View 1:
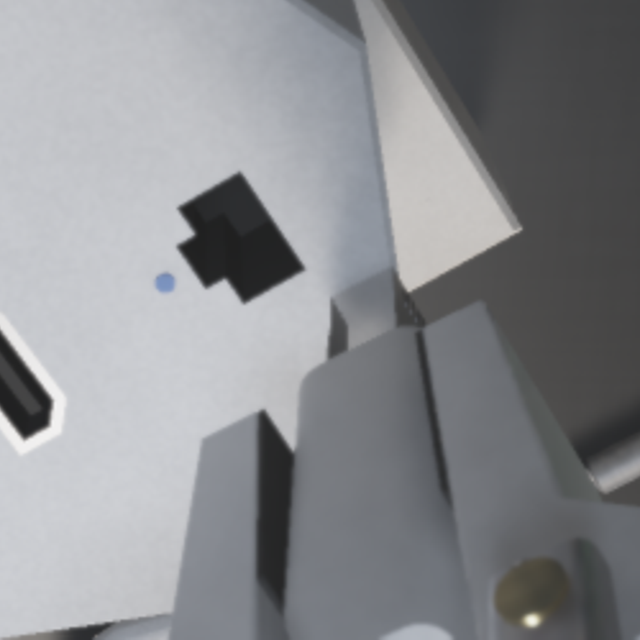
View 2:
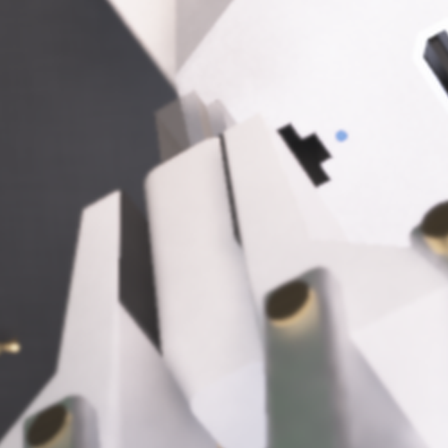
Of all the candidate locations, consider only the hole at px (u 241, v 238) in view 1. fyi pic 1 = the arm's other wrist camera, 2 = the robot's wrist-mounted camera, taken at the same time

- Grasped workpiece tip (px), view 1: [391, 329]
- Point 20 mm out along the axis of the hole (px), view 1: [246, 345]
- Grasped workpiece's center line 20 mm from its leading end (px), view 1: [396, 443]
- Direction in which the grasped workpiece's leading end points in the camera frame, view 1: [0.05, -0.29, 0.96]
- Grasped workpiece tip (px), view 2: [195, 128]
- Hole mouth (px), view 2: [291, 162]
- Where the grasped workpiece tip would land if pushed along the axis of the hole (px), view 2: [195, 117]
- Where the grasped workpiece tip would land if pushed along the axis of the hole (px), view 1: [387, 313]
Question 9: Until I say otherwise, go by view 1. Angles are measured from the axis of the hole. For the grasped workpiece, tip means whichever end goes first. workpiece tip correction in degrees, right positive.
-5
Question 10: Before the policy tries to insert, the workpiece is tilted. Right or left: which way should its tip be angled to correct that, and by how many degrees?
Left, 5 degrees
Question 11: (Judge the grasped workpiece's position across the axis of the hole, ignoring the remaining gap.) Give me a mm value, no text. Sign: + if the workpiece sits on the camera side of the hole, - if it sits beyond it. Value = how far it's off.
-9.9
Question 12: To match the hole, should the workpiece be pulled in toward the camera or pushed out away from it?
Pulled in
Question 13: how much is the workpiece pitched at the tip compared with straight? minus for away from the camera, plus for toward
-2°
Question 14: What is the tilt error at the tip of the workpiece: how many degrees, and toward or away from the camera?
2° away from the camera
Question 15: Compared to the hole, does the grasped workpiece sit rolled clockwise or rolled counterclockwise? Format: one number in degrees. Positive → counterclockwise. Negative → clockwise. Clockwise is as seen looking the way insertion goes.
-1
